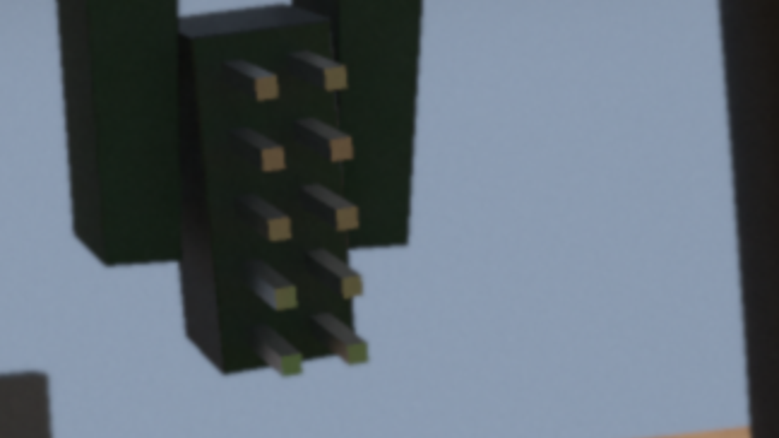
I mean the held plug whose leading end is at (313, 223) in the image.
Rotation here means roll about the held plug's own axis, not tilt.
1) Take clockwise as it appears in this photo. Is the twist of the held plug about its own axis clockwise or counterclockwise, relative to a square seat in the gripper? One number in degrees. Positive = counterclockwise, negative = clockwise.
+5
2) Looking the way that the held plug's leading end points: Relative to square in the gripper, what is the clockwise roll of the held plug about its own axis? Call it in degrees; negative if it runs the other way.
+5
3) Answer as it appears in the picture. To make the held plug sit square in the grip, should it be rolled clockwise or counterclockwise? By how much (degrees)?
Clockwise, 5°
